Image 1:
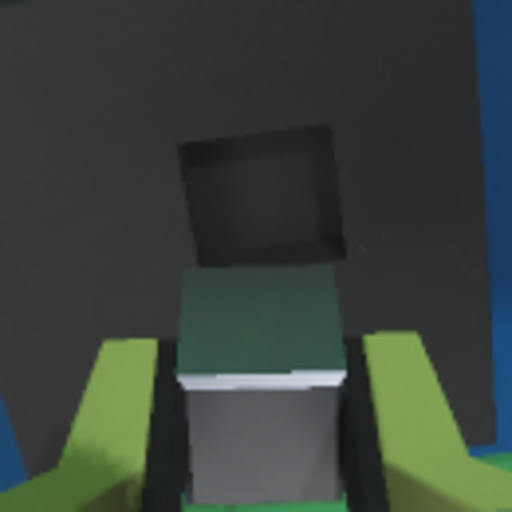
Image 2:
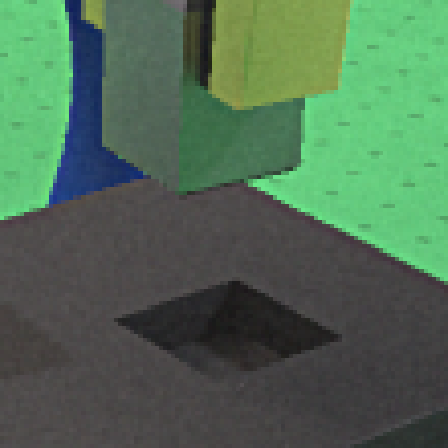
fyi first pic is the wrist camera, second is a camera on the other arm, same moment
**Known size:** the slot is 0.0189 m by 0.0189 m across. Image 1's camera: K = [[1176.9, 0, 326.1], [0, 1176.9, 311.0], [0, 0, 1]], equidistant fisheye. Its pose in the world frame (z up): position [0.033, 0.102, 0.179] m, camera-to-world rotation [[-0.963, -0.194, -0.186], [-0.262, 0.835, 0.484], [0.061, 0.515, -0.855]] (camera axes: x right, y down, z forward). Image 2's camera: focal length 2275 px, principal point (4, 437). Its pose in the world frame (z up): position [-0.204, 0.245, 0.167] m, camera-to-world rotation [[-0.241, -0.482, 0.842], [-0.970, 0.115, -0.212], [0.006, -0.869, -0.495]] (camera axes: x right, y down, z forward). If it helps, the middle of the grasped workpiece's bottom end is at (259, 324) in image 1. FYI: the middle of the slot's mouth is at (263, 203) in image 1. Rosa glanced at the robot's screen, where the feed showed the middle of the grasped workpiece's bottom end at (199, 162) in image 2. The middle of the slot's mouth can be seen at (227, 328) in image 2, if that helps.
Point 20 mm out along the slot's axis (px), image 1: (266, 283)
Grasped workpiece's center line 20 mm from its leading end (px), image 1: (263, 435)
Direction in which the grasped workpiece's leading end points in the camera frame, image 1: [-0.06, -0.53, 0.85]
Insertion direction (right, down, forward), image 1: [-0.06, -0.51, 0.86]
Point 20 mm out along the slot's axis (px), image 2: (237, 167)
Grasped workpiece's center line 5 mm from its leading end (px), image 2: (201, 120)
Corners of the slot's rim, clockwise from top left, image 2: (112, 319), (236, 278), (344, 337), (218, 383)
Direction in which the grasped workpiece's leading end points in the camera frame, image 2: [0.01, 0.86, 0.50]
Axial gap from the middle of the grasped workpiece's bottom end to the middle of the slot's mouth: 21.2 mm
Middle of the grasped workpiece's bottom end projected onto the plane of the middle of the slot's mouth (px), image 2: (190, 334)
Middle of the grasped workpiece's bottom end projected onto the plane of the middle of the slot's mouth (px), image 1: (257, 235)

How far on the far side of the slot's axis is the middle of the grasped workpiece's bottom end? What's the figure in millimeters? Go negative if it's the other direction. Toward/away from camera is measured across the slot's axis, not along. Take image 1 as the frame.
4.5

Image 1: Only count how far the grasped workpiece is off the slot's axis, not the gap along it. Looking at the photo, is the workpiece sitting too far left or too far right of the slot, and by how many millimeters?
Too far left, 0.9 mm

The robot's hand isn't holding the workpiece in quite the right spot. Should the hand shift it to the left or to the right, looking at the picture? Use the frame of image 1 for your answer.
It should shift it to the right.

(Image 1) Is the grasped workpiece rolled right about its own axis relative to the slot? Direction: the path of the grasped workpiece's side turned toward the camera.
Yes
